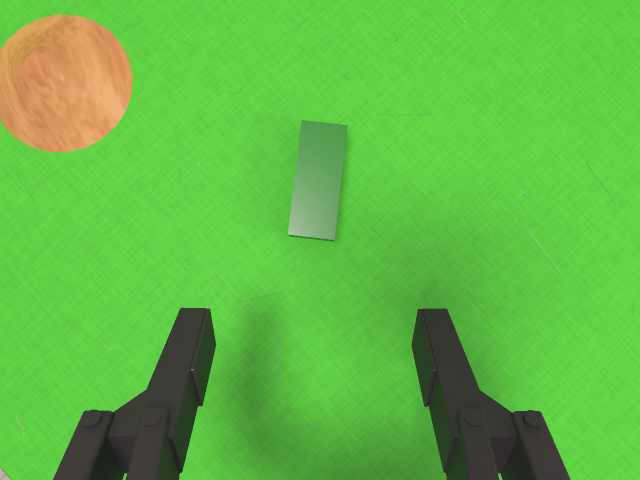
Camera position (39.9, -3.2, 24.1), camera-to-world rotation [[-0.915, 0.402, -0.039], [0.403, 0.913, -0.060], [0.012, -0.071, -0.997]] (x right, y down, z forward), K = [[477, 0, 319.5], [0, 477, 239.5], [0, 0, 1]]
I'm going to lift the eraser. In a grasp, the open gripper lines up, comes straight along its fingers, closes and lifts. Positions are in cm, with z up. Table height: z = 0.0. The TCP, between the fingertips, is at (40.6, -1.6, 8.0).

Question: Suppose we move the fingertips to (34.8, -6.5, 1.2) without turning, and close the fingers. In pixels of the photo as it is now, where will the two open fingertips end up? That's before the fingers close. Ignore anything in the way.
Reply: (315, 168) and (452, 169)

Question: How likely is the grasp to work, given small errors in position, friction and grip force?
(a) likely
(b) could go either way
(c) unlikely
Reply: c

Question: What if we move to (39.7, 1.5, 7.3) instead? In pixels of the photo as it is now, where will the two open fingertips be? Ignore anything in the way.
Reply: (276, 395) and (469, 395)

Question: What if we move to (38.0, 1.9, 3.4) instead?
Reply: (324, 364) and (480, 365)

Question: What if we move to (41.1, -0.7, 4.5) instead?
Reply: (230, 340) and (394, 341)

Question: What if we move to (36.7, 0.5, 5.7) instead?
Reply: (343, 328) and (517, 329)

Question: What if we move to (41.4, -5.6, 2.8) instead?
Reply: (187, 238) and (337, 238)

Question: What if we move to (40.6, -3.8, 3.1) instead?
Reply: (217, 266) and (369, 267)

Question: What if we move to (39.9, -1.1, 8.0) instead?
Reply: (239, 331) and (439, 332)

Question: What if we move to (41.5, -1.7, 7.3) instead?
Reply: (193, 329) and (386, 330)
